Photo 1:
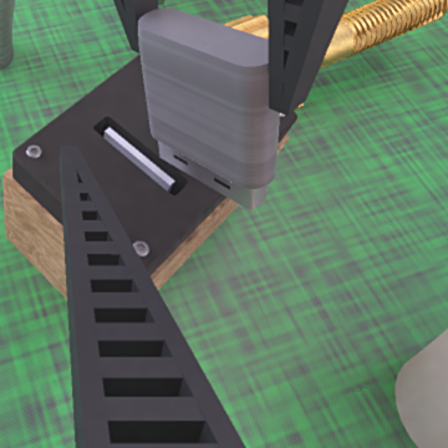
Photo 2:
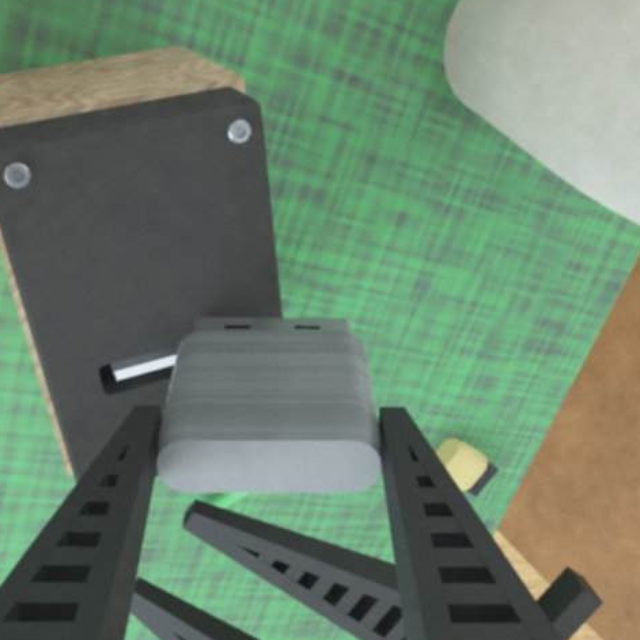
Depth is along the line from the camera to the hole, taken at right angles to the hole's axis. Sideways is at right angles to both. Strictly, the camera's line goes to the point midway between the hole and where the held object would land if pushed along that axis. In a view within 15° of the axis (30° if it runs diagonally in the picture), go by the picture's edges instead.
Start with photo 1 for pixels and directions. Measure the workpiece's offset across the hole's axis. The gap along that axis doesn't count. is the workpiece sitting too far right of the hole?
yes
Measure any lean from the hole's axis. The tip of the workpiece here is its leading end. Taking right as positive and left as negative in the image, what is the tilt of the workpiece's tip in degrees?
21°
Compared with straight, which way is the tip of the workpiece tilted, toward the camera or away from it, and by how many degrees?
Toward the camera, 7°
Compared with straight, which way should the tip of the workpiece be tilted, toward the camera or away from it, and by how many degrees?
Away from the camera, 7°
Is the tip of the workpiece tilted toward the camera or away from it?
toward
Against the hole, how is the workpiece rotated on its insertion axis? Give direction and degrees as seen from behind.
Clockwise 5°
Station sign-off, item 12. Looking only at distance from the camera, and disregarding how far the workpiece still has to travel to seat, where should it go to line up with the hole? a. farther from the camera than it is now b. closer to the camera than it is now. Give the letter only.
a
